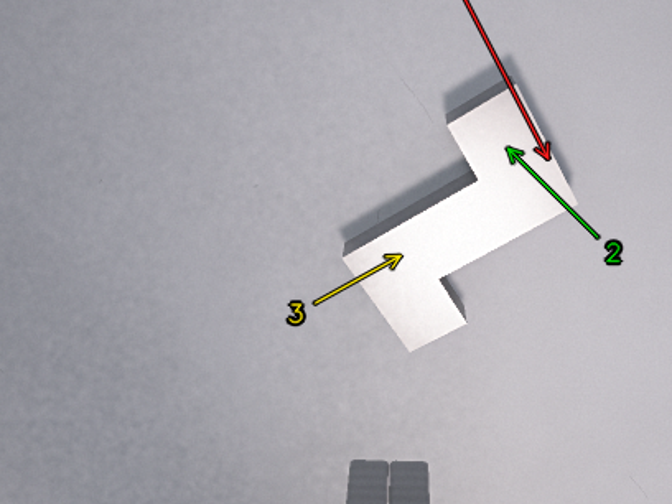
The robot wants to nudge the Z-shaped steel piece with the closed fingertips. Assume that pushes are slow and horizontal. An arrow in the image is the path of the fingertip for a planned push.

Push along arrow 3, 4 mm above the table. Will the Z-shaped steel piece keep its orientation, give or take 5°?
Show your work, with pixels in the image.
The push goes from (315, 303) to (400, 255).
In the image, it goes mostly right.
The center of mass is at (456, 224).
The push's line passes through the center of mass.
Pushing right, through the center of mass, slides it with almost no turn.
Answer: Yes.
